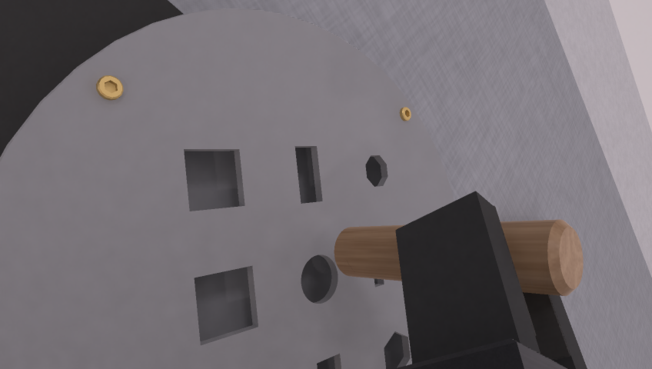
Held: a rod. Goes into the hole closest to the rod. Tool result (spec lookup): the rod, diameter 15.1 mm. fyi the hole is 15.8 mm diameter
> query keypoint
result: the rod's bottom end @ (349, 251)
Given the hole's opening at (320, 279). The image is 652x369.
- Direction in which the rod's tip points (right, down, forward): [-0.65, 0.10, 0.75]
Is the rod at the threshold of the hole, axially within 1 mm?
No
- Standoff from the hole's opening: 12.7 mm
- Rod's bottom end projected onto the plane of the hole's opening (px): (322, 250)
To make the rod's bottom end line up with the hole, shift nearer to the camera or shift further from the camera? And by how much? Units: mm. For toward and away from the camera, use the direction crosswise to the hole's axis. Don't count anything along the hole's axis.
Nearer, 0.2 mm
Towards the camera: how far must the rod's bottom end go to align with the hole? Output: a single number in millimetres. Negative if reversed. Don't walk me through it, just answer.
+0.2
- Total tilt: 0°
